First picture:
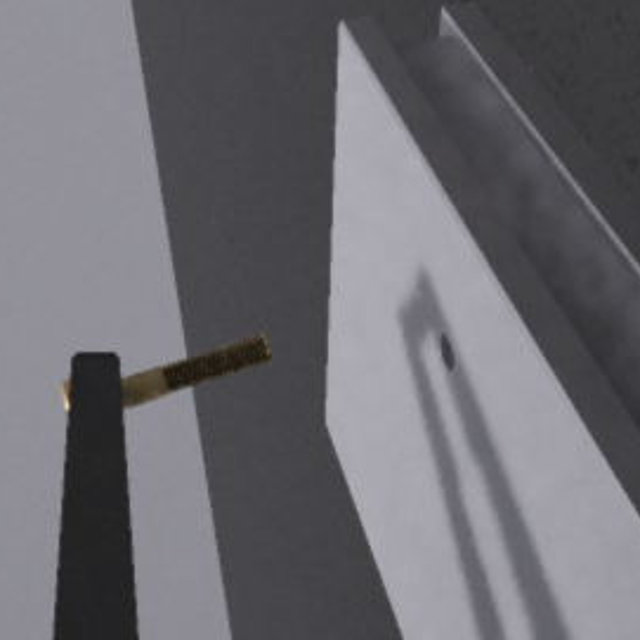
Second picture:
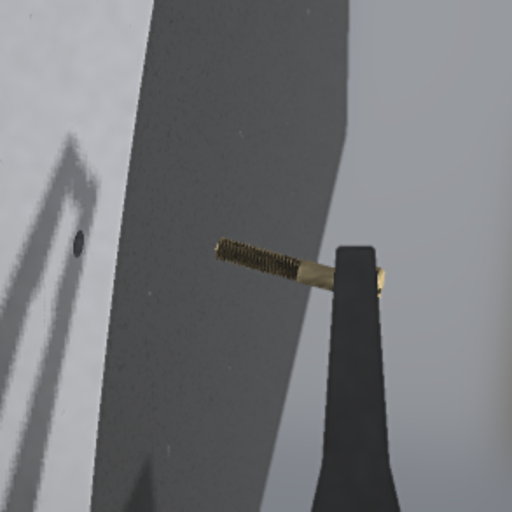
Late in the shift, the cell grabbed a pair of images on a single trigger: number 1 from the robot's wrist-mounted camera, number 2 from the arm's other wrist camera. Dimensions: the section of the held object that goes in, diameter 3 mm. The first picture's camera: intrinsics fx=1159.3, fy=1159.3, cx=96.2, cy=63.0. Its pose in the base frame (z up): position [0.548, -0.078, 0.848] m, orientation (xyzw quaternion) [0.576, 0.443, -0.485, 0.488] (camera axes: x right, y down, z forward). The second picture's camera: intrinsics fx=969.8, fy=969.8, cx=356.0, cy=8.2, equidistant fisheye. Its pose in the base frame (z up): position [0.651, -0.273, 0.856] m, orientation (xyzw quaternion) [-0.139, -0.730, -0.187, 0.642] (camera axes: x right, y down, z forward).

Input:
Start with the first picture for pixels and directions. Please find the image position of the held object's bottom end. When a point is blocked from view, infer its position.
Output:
(265, 347)
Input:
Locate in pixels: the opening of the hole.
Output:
(447, 352)
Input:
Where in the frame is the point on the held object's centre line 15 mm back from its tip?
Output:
(120, 394)
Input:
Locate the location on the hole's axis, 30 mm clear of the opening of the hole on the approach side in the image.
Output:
(146, 397)
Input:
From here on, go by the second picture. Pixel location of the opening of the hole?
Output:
(78, 244)
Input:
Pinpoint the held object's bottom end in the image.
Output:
(219, 247)
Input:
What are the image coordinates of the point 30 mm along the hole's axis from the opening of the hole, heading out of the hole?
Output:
(313, 279)
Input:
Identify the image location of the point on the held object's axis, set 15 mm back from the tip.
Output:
(335, 280)
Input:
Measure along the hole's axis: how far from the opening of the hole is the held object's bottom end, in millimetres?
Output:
18 mm
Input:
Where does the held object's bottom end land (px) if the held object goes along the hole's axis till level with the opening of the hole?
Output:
(86, 227)
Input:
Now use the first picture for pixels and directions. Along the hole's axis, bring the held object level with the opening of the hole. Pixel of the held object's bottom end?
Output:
(440, 321)
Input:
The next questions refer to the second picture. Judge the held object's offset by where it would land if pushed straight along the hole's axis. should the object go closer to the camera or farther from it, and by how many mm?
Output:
closer to the camera, 2 mm
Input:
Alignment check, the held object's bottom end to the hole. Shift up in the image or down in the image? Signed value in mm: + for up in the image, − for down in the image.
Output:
-2
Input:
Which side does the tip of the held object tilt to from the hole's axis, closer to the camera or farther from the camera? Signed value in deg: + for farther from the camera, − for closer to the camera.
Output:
+5
